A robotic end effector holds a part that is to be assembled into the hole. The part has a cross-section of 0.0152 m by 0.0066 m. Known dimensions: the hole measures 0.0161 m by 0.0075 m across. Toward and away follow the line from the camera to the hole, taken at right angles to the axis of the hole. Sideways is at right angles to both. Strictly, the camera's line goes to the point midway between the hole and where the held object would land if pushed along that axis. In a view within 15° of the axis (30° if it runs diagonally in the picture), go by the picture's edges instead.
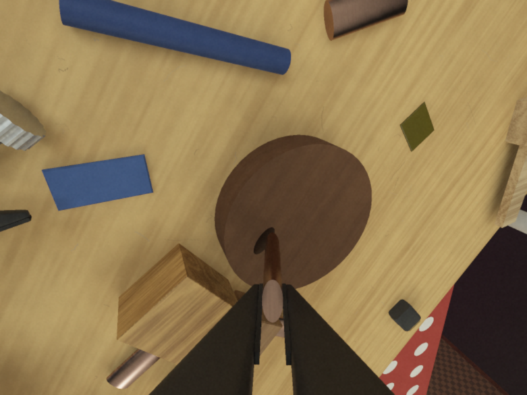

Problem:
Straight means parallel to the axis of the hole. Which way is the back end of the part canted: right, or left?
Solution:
It's canted left.
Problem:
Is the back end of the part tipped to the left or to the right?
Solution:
left
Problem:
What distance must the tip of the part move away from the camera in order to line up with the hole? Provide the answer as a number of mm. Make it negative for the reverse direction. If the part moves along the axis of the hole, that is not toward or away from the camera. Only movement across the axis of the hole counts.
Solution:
+3.0
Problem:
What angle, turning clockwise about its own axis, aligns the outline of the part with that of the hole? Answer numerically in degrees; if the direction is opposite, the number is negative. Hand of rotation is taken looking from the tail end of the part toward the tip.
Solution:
+33
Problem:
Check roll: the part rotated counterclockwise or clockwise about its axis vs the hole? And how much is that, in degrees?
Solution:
counterclockwise, 33°
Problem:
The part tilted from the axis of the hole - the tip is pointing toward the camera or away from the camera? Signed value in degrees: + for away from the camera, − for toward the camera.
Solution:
+23
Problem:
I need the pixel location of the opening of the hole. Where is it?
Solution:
(264, 240)
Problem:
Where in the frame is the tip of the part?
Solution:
(272, 248)
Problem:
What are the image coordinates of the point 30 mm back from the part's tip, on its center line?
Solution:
(272, 285)
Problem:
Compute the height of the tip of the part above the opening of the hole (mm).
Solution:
10.7 mm
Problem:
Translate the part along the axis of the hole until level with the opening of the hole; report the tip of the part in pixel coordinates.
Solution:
(263, 235)
